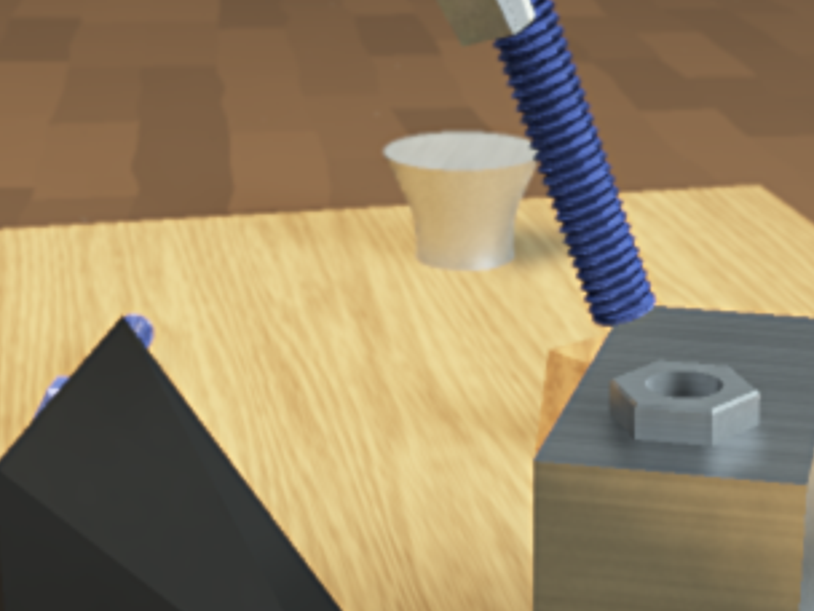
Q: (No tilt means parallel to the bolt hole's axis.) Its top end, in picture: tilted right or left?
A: left

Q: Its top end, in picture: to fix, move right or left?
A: right

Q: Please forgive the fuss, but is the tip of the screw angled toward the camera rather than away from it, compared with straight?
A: No

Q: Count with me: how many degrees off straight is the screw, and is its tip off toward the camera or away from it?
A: 3 degrees, away from the camera.

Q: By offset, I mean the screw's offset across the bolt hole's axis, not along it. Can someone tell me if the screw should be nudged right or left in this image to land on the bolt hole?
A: It should be nudged right.

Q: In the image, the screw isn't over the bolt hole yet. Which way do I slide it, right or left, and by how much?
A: Right, 7 mm

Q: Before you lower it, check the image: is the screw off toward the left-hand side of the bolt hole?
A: Yes
